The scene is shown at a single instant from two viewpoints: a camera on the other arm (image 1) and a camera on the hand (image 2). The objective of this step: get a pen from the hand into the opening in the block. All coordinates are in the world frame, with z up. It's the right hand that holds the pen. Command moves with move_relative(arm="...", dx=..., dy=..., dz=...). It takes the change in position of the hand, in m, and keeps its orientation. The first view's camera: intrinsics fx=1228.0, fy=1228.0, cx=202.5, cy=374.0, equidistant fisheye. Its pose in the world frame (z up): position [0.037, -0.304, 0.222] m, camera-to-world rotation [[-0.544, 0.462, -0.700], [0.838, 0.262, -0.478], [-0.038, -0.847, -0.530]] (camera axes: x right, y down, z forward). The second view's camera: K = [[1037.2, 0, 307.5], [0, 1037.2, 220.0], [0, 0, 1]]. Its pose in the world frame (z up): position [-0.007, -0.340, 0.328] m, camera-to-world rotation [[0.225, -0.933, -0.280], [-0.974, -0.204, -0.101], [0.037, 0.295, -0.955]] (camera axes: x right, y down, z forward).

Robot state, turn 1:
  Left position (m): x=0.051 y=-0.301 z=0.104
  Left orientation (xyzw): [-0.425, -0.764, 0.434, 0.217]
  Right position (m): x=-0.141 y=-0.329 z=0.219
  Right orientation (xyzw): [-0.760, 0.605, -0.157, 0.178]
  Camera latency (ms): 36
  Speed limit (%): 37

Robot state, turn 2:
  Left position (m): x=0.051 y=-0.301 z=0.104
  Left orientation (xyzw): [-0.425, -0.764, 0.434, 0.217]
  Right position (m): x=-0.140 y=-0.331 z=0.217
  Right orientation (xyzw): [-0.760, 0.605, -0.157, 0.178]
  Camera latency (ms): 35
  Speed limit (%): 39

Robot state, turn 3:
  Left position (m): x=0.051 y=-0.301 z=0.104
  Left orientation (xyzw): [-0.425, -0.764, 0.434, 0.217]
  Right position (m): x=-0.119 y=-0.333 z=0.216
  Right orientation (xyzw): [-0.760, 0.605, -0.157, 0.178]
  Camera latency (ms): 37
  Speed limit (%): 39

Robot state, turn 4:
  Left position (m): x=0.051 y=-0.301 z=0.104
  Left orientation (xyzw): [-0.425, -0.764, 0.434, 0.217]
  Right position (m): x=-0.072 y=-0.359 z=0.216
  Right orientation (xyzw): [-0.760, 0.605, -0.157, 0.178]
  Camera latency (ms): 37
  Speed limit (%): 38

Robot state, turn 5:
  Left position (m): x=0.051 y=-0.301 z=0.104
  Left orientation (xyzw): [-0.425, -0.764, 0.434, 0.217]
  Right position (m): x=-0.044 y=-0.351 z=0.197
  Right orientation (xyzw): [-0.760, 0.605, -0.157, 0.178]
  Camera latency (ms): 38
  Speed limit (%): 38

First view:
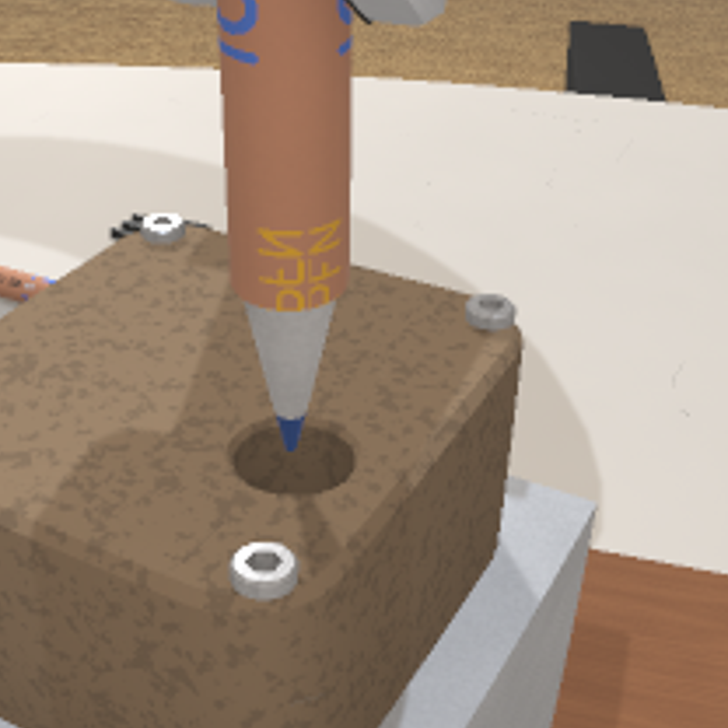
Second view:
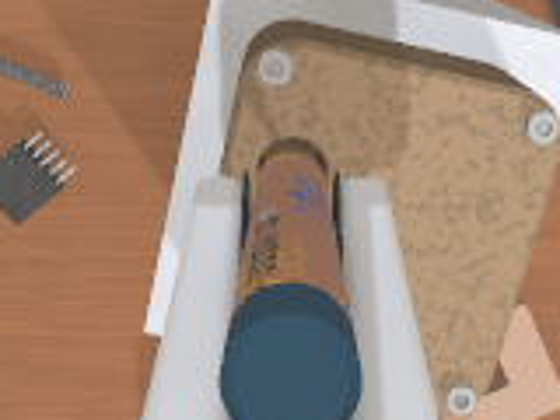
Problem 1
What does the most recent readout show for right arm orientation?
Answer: [-0.760, 0.605, -0.157, 0.178]

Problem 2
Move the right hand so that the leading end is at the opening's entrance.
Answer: move_relative(arm="right", dx=-0.002, dy=-0.001, dz=-0.002)

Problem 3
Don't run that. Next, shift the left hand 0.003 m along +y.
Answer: move_relative(arm="left", dx=0.000, dy=0.003, dz=0.000)
